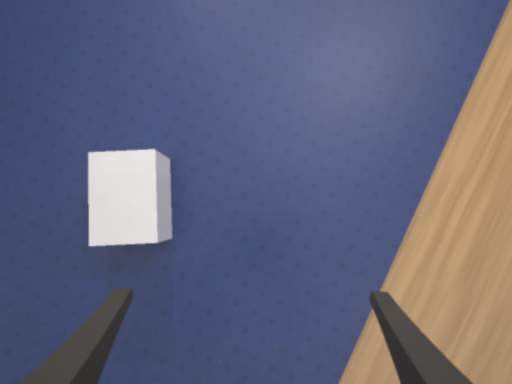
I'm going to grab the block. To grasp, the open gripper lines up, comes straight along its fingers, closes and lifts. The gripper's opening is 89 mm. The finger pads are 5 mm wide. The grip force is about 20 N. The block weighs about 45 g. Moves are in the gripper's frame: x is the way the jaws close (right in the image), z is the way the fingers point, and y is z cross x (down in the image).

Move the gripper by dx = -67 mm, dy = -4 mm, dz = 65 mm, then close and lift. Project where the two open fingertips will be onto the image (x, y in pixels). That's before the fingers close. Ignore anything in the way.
(53, 199) and (212, 201)

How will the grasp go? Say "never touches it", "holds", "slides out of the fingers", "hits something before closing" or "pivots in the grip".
holds
